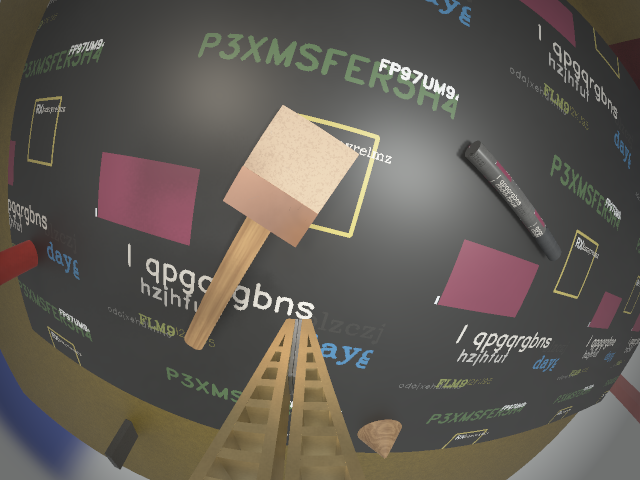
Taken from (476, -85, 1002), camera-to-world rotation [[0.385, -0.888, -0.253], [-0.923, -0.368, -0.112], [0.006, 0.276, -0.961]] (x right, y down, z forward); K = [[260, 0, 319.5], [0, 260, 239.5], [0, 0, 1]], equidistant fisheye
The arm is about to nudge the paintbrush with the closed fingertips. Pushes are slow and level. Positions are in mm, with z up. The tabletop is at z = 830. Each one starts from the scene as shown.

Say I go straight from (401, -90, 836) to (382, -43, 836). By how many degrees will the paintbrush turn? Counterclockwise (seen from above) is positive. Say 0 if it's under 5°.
-17

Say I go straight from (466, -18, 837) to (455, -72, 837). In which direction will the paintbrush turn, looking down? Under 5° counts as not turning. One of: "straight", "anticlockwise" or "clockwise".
clockwise

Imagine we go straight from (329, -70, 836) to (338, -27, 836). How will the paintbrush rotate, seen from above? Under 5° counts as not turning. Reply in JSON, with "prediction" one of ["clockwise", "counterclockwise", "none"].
{"prediction": "clockwise"}

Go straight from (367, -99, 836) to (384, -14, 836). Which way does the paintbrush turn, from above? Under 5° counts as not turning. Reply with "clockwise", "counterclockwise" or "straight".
clockwise

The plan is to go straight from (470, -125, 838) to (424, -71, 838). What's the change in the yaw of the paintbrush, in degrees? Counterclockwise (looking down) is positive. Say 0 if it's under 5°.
0

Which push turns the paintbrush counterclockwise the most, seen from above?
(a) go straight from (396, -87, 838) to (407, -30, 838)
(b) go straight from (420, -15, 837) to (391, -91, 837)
(b)

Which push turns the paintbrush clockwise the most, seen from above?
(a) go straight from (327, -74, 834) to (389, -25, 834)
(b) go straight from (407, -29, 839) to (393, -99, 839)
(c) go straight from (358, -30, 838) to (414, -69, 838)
(a)
